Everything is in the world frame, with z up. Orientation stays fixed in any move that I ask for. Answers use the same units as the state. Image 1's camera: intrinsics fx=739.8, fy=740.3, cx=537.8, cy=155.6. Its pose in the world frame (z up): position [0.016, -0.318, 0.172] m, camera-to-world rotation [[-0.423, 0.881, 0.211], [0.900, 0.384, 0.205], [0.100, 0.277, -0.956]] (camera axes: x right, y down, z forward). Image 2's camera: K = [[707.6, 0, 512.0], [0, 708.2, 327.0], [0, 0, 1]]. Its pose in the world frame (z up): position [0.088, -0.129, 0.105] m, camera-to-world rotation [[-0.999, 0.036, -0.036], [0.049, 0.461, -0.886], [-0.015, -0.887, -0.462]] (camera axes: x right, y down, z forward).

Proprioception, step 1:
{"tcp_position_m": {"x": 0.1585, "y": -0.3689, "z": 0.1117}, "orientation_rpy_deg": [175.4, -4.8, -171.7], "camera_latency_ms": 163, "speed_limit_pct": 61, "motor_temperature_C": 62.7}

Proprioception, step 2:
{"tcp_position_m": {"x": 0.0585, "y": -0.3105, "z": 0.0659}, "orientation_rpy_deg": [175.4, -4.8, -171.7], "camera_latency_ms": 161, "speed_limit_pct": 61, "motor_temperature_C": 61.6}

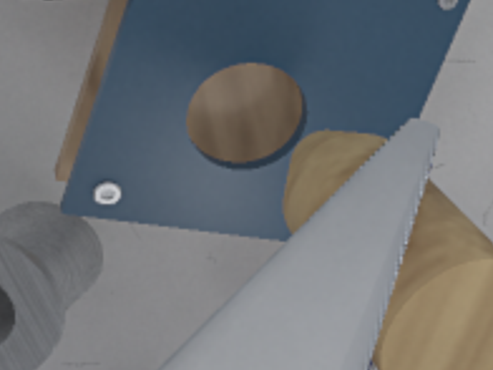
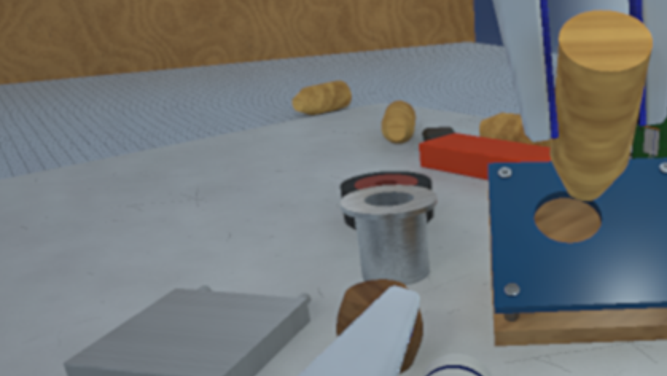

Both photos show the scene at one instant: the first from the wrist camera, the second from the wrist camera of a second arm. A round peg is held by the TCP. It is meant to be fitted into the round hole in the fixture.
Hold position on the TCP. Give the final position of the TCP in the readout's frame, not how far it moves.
{"x": 0.0585, "y": -0.3105, "z": 0.0659}

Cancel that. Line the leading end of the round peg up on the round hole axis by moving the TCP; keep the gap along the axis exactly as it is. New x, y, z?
{"x": 0.0612, "y": -0.3161, "z": 0.0691}
